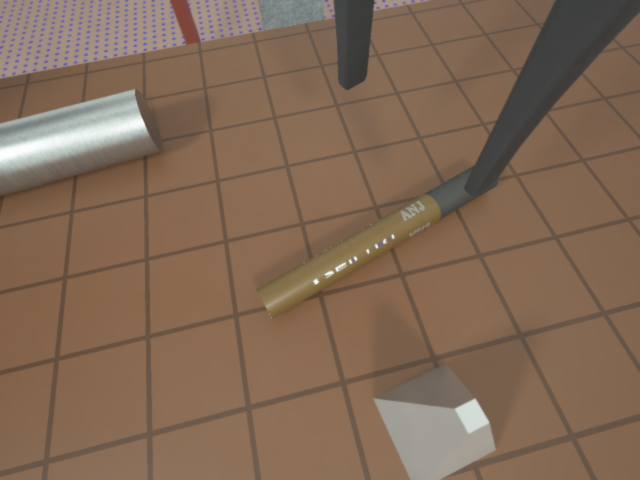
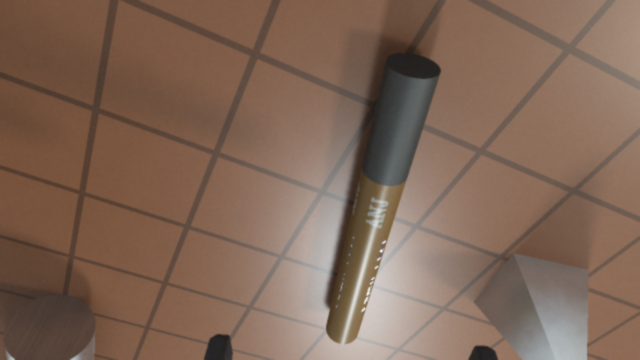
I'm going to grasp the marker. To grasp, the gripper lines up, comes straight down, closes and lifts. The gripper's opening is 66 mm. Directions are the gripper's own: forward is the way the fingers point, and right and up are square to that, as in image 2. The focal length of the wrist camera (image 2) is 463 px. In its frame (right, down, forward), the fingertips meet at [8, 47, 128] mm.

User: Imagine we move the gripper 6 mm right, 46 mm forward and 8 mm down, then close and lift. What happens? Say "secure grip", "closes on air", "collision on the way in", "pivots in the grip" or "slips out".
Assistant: closes on air
